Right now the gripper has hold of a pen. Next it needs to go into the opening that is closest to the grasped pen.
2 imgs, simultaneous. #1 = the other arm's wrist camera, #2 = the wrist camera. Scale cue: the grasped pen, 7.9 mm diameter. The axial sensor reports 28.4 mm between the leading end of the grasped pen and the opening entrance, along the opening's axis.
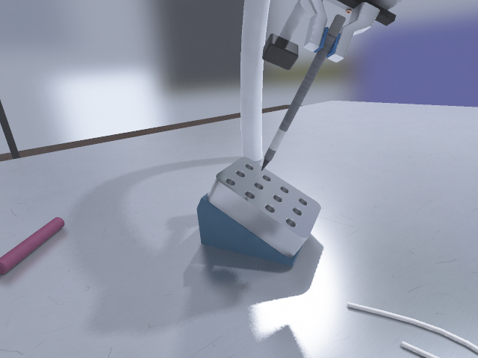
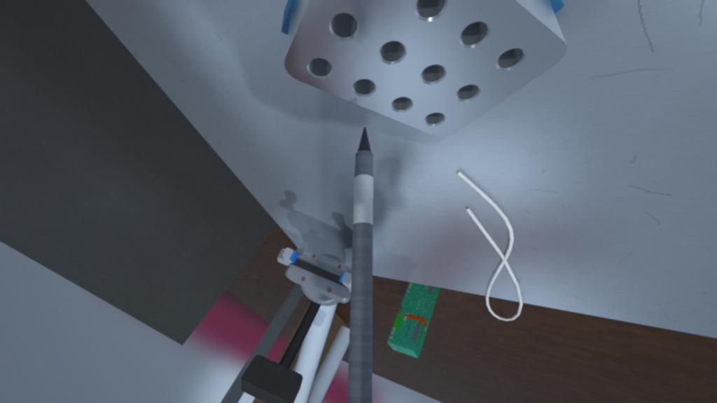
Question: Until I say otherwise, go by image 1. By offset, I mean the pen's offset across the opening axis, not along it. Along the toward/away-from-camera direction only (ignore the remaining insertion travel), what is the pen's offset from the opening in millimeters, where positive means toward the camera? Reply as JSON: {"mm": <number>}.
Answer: {"mm": -4.4}

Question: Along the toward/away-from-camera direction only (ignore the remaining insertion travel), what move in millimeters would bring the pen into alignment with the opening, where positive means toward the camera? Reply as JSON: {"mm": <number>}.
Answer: {"mm": 4.4}

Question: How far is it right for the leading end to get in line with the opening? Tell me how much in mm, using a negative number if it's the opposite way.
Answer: 1.7

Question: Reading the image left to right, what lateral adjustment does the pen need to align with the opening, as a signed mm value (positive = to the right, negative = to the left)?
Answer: +1.7 mm

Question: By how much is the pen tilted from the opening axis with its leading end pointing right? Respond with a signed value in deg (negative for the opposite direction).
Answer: 1
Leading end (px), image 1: [261, 170]
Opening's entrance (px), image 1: [250, 194]
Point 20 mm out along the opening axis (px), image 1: [258, 179]
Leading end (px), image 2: [364, 127]
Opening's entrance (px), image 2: [364, 88]
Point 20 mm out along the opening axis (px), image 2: [364, 119]
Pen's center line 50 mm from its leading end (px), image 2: [362, 230]
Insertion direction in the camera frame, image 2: [0.00, -0.92, 0.39]
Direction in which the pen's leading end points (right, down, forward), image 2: [0.02, -0.92, 0.39]
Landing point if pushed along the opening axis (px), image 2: [364, 81]
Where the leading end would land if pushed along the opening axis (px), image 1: [249, 191]

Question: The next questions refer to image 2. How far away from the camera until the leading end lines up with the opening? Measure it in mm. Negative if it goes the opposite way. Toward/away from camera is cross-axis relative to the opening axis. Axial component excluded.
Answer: 4.7

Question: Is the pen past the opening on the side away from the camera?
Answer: No

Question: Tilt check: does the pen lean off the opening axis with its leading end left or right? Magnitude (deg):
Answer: Right, 1°
